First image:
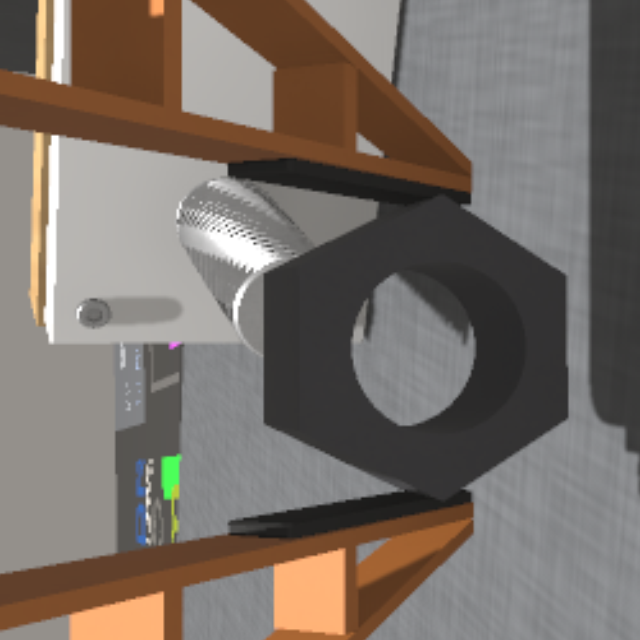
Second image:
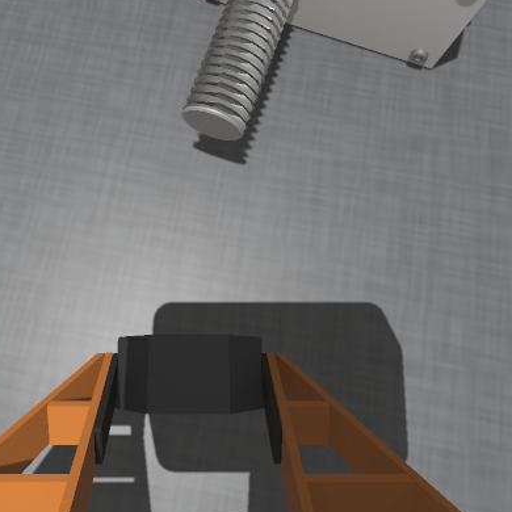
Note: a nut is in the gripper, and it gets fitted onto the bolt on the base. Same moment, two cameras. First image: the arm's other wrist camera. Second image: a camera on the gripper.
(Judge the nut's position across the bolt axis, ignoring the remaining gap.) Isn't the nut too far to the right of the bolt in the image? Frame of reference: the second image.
Yes

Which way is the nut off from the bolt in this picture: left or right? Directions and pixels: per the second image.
right

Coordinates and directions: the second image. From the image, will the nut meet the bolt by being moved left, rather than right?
Yes

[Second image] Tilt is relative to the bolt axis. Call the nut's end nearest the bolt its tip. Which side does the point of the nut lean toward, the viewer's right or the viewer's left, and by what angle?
The viewer's left, 20°

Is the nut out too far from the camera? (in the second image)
No
